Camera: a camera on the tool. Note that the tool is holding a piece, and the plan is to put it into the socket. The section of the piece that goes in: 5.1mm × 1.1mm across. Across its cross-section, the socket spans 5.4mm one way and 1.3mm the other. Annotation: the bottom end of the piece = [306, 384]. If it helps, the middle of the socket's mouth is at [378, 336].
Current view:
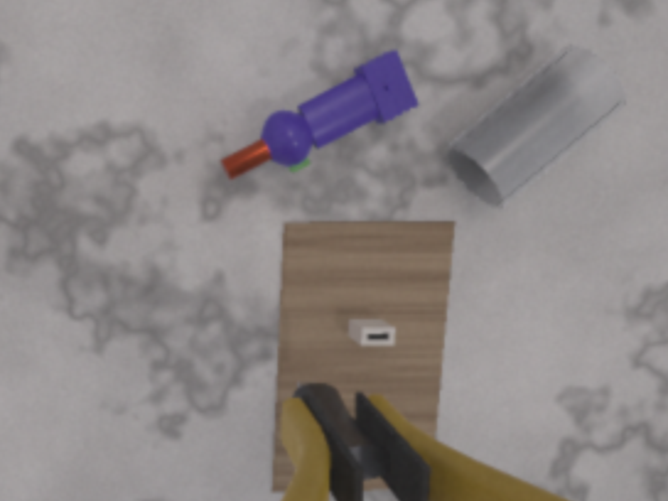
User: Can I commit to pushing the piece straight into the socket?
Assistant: No. Move the piece 18.3 mm to the right and 12.1 mm toward the top of the picture. Then push it straight in.
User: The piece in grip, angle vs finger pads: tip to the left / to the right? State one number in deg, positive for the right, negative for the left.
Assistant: 0
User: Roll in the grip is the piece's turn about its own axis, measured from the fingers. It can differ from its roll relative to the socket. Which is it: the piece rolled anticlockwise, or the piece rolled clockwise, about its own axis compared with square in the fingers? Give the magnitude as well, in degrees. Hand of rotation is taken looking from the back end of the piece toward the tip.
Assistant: Can't tell exactly from this view: somewhere between 8° clockwise and 22° anticlockwise. I'd look again from closer, or from another side.
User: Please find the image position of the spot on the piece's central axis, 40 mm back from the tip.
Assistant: [351, 443]
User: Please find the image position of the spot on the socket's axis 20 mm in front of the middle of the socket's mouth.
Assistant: [407, 356]
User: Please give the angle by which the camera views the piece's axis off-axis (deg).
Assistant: 23°
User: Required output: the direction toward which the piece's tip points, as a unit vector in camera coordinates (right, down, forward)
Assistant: [-0.04, -0.25, 0.97]
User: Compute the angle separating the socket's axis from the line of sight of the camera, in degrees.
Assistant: 24°
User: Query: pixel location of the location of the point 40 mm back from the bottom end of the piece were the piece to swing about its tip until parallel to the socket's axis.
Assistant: [356, 438]
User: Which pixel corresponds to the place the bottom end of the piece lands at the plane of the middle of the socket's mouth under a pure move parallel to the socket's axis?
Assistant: [306, 383]
